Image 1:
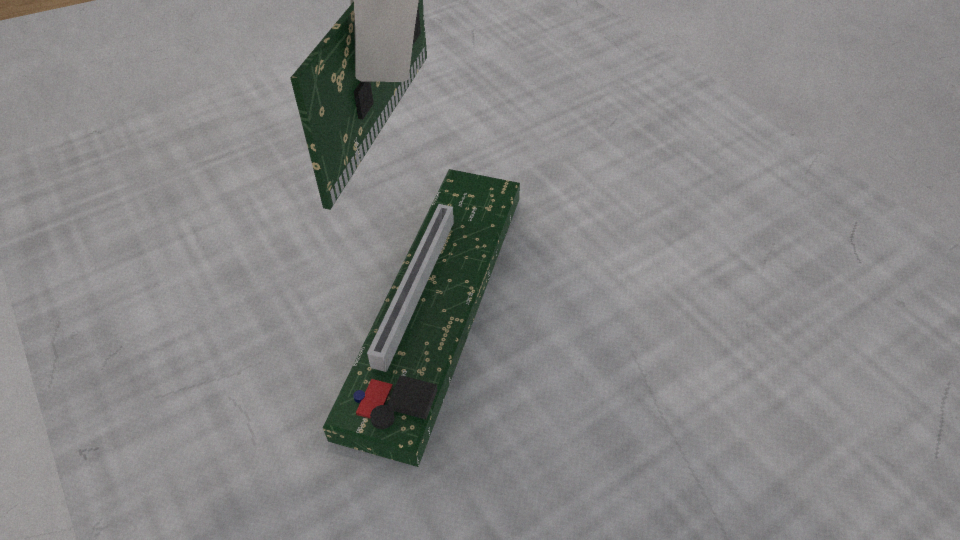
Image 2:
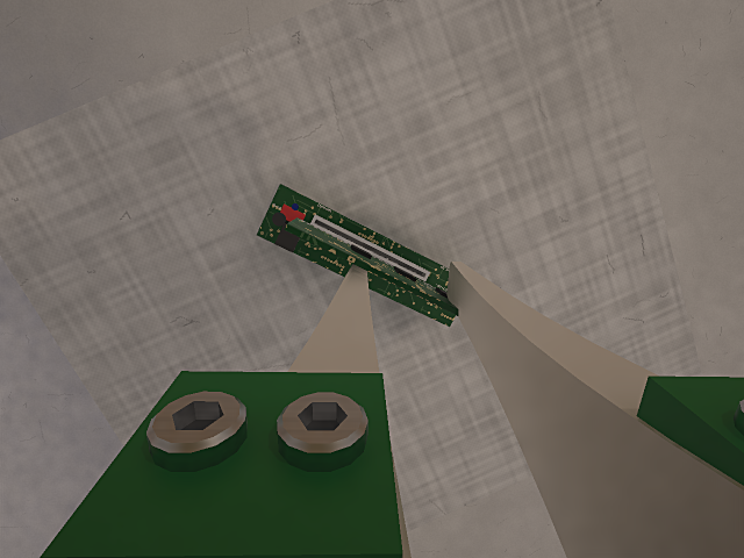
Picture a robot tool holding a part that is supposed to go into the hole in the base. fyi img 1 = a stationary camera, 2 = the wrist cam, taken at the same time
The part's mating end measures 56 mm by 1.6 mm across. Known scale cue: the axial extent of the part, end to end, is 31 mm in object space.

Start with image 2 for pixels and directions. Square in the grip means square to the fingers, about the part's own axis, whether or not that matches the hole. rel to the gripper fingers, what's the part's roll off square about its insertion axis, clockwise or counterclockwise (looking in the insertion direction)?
clockwise
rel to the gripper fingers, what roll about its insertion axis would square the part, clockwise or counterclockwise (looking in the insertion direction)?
counterclockwise
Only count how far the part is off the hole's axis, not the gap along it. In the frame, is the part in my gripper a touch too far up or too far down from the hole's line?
up
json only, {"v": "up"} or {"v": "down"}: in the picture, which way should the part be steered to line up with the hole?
{"v": "down"}
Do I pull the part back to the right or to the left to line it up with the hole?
right
